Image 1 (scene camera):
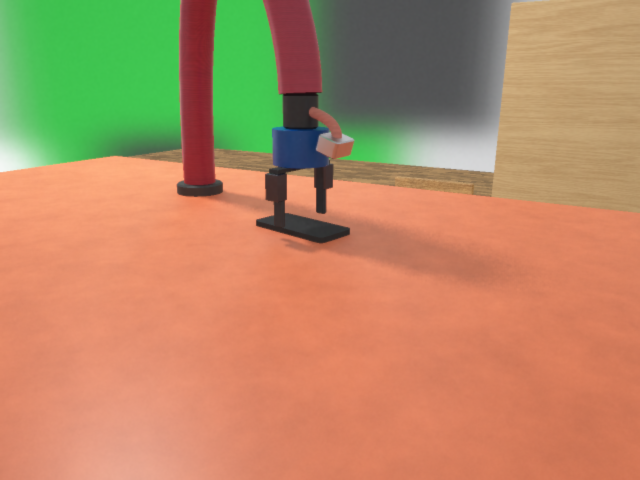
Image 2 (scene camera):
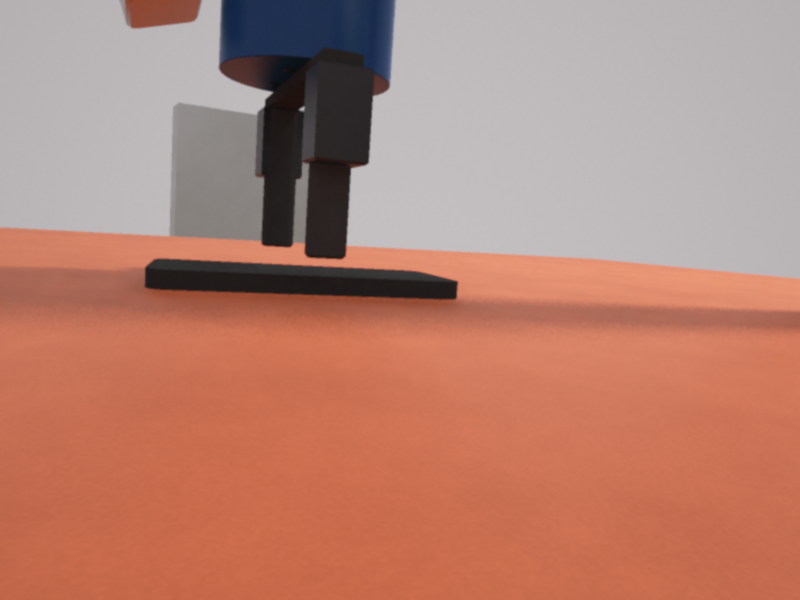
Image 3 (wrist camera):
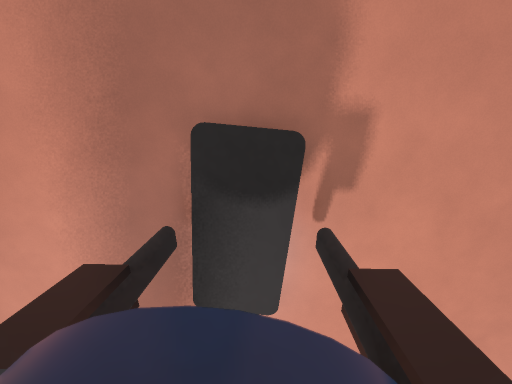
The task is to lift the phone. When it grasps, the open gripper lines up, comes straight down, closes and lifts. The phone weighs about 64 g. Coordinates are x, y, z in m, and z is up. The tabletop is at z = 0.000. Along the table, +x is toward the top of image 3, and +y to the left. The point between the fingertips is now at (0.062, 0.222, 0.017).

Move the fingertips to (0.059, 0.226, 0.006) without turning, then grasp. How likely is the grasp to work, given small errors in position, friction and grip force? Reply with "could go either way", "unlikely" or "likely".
could go either way

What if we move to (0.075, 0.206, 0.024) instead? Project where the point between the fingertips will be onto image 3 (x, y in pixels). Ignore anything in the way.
(272, 224)
